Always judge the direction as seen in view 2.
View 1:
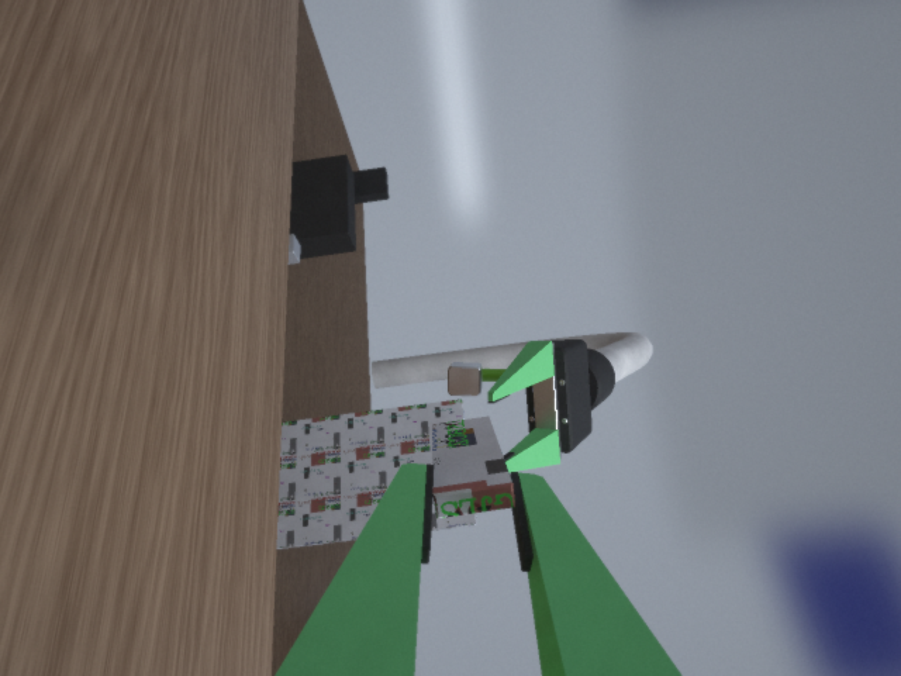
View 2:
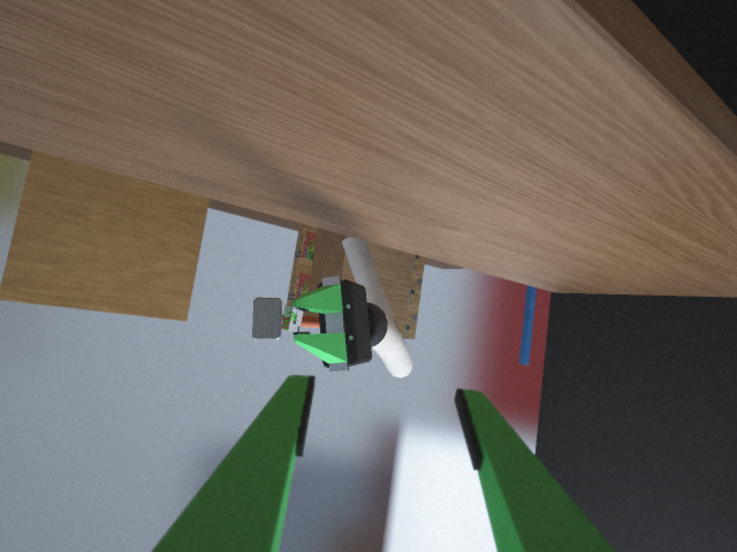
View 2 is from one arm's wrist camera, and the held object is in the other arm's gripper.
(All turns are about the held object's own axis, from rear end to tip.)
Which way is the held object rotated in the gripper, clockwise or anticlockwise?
Clockwise
